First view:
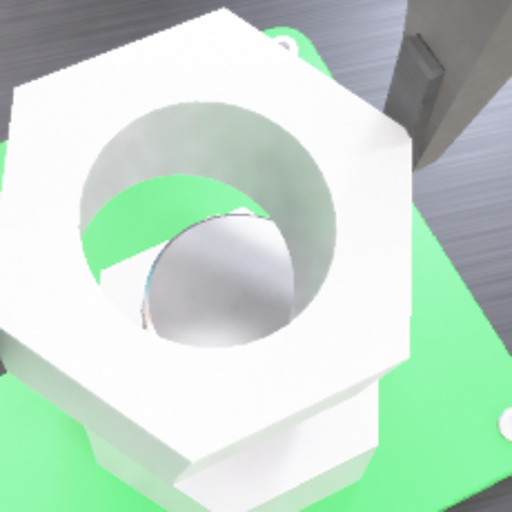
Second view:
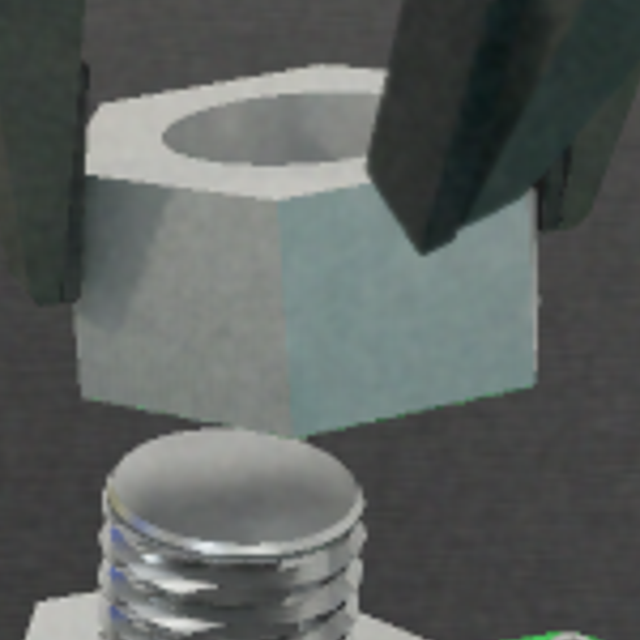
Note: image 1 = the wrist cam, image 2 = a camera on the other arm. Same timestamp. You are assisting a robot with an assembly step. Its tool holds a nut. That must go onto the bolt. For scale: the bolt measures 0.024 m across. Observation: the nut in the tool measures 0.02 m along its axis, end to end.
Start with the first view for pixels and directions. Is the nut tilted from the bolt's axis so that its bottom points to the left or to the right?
left
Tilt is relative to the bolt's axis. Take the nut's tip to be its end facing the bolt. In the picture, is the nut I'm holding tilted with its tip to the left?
Yes
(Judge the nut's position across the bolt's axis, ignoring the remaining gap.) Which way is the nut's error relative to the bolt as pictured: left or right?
Left
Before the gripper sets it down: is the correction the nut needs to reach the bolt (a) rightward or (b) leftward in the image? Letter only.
a
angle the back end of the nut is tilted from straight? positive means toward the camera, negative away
+6.4°
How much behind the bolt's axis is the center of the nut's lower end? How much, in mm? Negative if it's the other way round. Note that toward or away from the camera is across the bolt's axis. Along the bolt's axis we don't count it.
-2.8
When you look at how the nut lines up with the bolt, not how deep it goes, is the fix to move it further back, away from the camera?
Yes
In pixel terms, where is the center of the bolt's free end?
(239, 298)
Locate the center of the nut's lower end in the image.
(184, 279)
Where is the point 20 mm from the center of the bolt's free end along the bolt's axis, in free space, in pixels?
(244, 228)
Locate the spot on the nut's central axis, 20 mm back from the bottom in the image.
(208, 221)
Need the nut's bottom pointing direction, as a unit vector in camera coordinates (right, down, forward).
[-0.12, 0.31, 0.94]
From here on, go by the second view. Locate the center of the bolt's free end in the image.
(235, 484)
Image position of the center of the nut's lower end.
(315, 350)
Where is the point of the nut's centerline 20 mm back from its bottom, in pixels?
(301, 131)
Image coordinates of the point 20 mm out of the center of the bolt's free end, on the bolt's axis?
(247, 281)
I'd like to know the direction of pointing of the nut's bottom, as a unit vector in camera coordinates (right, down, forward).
[0.09, 0.95, 0.31]
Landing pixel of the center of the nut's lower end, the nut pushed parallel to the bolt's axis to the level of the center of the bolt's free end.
(306, 475)
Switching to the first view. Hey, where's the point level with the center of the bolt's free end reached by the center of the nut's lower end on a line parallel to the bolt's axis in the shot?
(186, 319)
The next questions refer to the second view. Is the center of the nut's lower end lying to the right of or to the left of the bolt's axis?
right
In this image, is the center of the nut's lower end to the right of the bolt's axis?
yes
